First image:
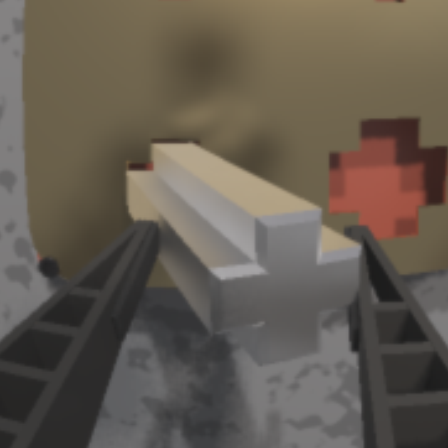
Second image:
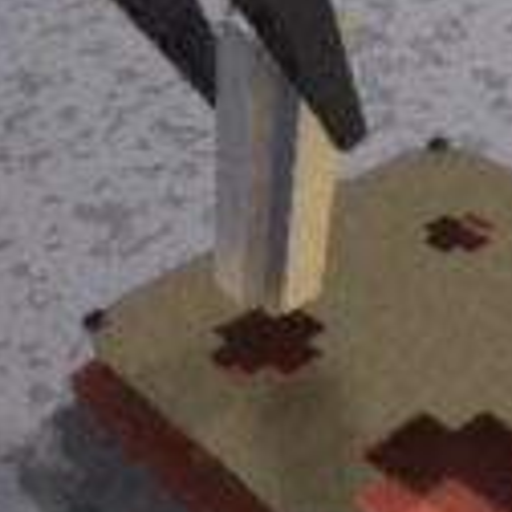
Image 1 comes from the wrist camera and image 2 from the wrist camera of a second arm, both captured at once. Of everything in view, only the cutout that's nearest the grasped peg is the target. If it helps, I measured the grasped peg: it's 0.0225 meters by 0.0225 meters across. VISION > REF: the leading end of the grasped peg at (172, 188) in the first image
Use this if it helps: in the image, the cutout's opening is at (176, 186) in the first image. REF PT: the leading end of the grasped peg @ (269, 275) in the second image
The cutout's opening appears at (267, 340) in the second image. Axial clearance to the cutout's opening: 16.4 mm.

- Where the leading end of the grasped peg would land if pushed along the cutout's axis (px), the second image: (279, 334)
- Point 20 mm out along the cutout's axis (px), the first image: (171, 205)
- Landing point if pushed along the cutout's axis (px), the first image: (175, 174)
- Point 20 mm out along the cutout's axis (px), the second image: (254, 268)

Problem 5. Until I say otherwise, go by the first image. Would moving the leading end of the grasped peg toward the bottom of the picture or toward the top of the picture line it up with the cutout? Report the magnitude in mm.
3.5 mm down

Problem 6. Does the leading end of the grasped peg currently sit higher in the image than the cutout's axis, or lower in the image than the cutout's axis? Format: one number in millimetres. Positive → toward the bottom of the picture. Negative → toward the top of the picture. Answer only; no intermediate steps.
-3.5
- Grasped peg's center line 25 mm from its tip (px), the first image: (200, 213)
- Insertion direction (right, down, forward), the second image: [0.09, 0.73, 0.68]

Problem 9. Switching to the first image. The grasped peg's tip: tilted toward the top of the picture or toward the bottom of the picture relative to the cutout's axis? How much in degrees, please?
0°
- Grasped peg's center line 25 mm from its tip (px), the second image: (274, 192)

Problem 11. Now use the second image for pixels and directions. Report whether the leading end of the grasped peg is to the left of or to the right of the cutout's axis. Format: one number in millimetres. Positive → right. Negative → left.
3.0

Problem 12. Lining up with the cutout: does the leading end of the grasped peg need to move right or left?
Left
